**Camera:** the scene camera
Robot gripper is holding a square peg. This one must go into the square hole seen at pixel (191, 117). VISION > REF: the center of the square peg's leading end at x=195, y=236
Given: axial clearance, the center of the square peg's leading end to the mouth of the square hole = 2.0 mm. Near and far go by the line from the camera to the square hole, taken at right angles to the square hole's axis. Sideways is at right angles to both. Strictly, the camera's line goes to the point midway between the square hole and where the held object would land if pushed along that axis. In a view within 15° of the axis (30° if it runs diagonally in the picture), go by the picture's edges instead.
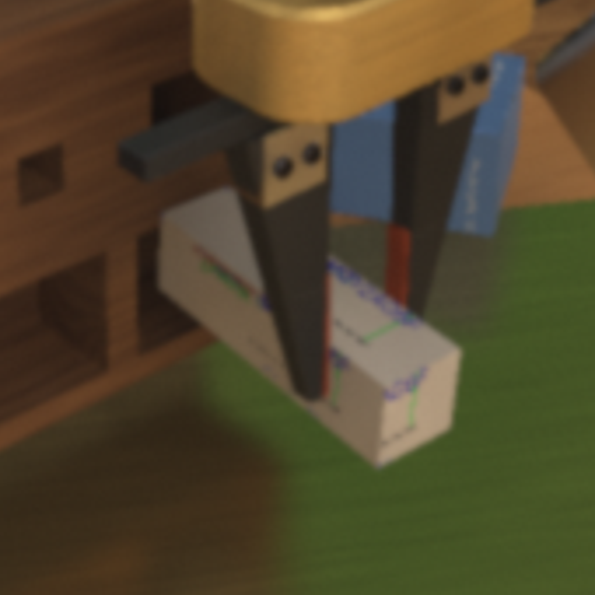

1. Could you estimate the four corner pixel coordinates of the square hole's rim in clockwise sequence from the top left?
x=150, y=85, x=231, y=55, x=230, y=147, x=151, y=179

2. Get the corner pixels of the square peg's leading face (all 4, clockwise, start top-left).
x=161, y=213, x=232, y=184, x=228, y=257, x=158, y=287

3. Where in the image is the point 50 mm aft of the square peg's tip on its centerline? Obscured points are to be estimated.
x=325, y=336

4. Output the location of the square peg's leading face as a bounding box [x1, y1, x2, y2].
[158, 184, 232, 287]

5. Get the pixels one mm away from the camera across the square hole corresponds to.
2.7

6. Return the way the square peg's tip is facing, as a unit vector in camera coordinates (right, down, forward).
[-0.62, -0.39, 0.69]

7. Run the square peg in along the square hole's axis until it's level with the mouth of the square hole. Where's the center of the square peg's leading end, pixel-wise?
x=190, y=233

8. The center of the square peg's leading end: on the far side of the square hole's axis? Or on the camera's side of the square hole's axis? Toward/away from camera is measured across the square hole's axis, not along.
Far side

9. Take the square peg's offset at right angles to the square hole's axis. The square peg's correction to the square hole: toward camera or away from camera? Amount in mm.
Toward camera, 21.6 mm.

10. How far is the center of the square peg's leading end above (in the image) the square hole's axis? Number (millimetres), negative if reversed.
-25.3

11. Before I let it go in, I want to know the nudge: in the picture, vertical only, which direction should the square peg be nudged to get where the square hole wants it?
Up

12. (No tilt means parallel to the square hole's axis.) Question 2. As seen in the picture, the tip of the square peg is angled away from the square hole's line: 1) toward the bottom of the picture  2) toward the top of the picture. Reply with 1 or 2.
2

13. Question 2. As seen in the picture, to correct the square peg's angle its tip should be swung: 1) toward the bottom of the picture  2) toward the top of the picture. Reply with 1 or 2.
1

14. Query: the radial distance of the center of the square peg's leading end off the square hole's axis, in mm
33.2 mm
